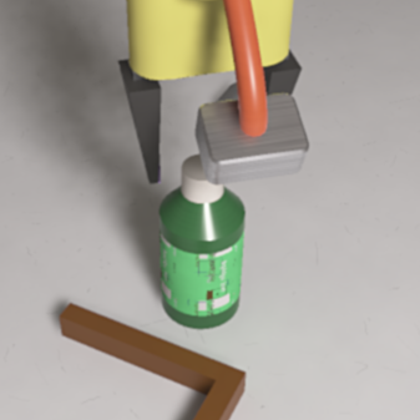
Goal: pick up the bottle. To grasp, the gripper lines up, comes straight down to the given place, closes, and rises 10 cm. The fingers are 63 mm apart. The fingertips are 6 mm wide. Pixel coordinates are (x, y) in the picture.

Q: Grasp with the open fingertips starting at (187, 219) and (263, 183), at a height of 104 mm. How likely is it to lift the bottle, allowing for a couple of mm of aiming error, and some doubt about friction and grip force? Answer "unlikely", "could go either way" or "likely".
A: unlikely
